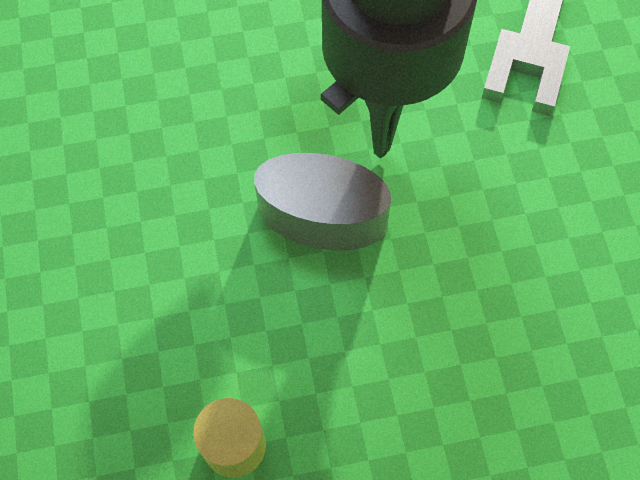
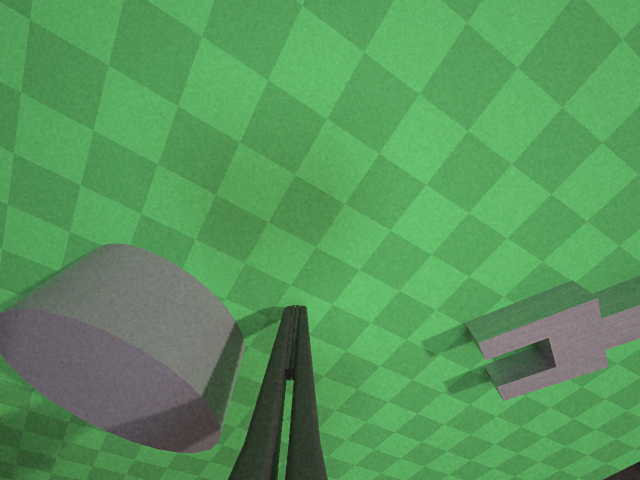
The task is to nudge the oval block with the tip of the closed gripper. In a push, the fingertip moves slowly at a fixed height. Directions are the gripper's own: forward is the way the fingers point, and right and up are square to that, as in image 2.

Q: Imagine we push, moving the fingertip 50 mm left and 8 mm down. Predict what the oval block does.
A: It slides, and turns clockwise by about 20° (seen from above).

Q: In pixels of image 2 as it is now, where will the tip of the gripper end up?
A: (184, 328)
